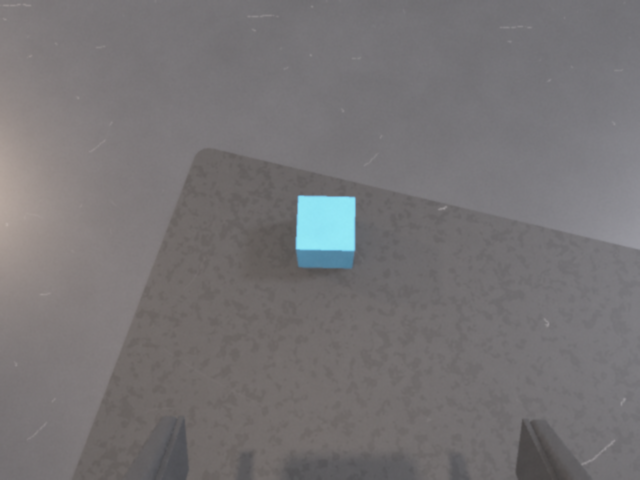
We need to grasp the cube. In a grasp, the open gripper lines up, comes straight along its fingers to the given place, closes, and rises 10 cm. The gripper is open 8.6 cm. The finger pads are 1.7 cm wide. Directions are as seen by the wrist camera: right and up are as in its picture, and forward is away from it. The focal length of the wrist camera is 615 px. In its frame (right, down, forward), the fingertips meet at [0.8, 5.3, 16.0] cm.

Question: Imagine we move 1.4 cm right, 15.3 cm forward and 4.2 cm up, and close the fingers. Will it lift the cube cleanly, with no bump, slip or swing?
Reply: No.
